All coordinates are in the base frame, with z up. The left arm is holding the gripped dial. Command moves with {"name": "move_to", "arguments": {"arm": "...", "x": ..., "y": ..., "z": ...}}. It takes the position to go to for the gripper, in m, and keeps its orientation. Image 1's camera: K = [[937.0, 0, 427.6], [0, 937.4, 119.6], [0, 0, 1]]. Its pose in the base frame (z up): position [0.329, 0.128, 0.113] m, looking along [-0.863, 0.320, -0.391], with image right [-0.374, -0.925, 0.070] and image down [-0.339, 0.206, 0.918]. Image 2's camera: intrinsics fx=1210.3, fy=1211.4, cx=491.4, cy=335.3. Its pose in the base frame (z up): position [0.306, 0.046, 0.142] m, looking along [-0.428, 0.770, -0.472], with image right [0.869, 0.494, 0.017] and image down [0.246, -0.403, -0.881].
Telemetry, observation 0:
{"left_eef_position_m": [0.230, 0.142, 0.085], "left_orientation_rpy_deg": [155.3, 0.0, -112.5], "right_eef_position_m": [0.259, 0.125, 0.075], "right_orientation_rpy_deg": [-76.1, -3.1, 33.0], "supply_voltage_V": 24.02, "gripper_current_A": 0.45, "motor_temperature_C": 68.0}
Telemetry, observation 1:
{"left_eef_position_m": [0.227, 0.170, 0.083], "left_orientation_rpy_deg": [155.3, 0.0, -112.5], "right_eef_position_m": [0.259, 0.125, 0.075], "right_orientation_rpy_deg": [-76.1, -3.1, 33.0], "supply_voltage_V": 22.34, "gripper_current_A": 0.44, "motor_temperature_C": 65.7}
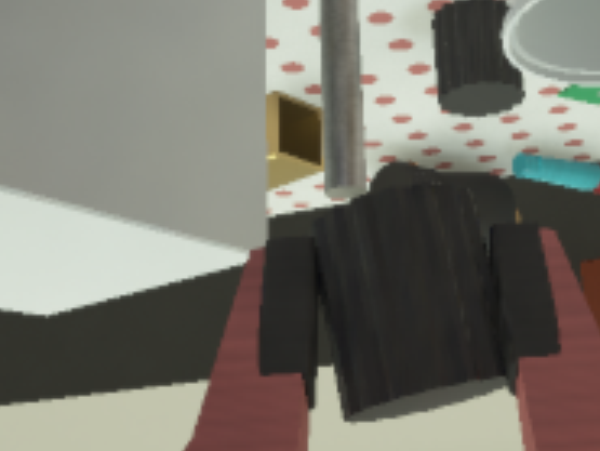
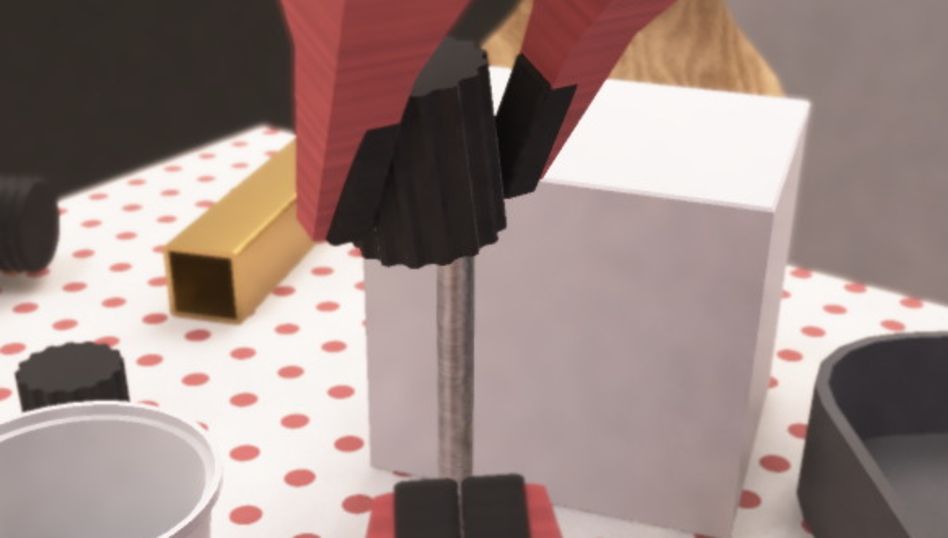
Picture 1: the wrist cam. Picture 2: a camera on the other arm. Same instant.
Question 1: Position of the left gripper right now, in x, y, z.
[0.227, 0.170, 0.083]

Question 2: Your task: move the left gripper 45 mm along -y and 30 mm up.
{"name": "move_to", "arguments": {"arm": "left", "x": 0.227, "y": 0.125, "z": 0.113}}
